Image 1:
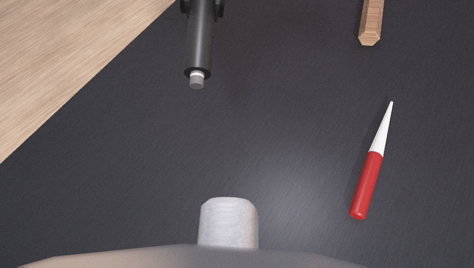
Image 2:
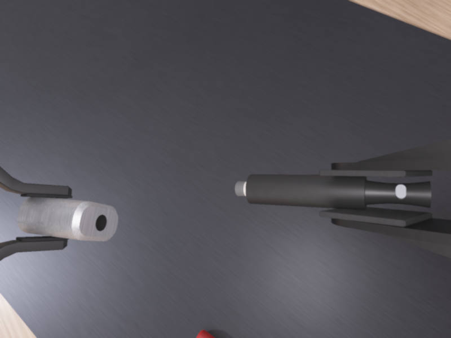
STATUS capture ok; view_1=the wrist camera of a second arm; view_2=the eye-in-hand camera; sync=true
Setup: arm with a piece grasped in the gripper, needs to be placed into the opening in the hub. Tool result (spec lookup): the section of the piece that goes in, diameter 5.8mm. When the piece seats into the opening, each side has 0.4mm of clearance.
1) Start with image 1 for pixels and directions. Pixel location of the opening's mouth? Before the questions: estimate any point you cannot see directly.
(232, 207)
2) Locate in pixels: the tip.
(196, 86)
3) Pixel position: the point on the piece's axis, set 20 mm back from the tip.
(199, 44)
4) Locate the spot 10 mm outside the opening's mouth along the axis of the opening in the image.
(234, 175)
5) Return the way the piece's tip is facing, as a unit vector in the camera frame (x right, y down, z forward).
[-0.03, 0.95, -0.31]
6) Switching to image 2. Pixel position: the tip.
(237, 188)
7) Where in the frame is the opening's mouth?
(101, 222)
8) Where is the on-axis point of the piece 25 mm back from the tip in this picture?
(301, 190)
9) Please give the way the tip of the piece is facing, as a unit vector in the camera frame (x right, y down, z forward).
[-0.89, 0.00, 0.47]
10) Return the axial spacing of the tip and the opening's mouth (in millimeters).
52.0
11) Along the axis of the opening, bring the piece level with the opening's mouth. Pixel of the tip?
(125, 181)
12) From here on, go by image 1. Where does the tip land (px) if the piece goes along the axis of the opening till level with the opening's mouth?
(179, 214)
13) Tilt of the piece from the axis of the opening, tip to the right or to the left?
Right
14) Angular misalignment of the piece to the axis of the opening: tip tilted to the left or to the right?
Right
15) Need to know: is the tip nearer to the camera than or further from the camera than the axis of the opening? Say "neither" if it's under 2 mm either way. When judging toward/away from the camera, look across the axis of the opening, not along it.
Further
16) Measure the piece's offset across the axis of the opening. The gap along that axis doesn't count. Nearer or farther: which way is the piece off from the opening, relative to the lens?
Farther
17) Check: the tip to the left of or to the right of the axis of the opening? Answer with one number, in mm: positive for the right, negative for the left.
-16.1
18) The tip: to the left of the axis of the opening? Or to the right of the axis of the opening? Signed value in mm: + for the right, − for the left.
-16.1
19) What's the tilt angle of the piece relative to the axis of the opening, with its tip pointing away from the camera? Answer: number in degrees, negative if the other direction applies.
9
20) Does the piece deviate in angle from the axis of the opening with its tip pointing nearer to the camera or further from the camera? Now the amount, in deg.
9° further
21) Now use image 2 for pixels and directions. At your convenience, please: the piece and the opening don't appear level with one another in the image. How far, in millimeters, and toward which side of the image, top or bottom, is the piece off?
Toward the top, 17.9 mm
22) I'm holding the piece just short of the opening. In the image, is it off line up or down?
up
